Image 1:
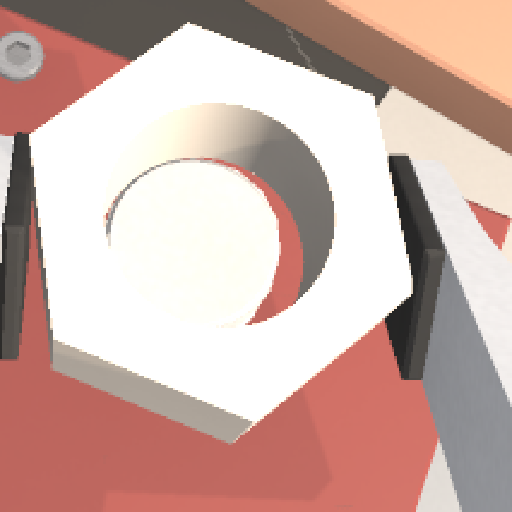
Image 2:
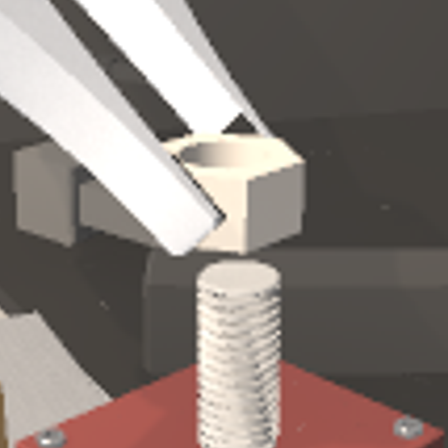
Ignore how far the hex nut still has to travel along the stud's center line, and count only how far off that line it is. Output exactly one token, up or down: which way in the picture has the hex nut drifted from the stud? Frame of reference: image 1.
down
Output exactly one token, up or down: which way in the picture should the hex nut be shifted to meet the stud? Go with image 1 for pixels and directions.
up
